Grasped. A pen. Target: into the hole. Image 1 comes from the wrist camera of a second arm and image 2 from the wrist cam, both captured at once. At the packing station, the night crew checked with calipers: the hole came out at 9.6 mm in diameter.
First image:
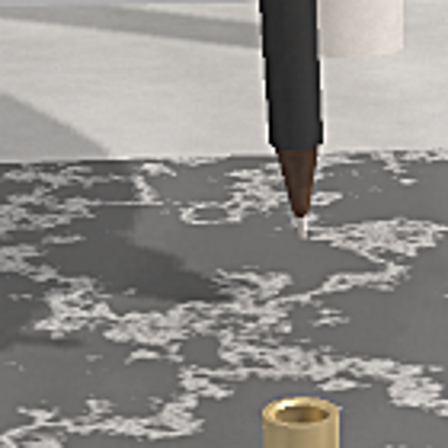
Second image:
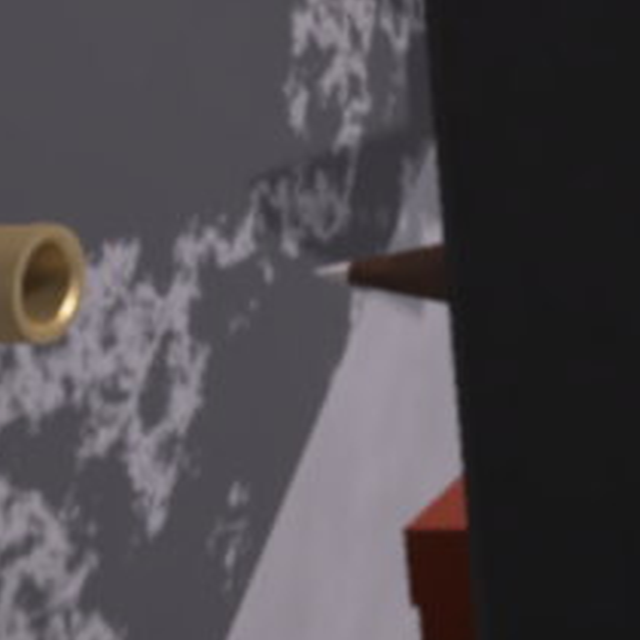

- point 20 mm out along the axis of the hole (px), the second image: (220, 282)
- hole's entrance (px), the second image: (51, 283)
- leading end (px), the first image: (302, 237)
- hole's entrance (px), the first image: (300, 411)
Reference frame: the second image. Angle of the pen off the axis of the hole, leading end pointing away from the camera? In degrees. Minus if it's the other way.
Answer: -3
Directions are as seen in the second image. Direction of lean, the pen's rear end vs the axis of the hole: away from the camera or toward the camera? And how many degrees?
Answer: 3° away
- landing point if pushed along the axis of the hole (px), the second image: (47, 275)
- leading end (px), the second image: (315, 273)
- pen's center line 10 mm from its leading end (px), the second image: (403, 272)
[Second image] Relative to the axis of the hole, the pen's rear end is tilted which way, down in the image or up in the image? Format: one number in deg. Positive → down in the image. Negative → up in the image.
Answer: 0
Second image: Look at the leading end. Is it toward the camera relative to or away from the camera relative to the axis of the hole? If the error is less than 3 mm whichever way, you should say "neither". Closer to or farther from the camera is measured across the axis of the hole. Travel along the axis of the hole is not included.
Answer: neither
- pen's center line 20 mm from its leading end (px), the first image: (294, 116)
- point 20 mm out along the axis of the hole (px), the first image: (297, 303)
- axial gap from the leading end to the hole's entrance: 31.4 mm
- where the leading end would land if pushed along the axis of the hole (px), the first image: (307, 411)
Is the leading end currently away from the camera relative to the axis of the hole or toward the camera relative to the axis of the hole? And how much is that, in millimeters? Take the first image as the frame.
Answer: 0.1 mm away
